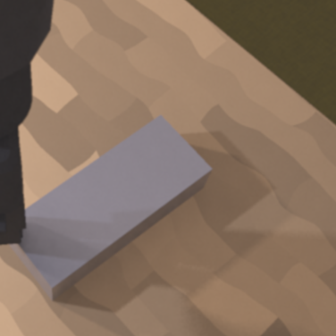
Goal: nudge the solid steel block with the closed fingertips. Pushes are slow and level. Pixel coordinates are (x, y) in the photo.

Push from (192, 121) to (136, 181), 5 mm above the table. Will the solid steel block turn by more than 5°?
No.
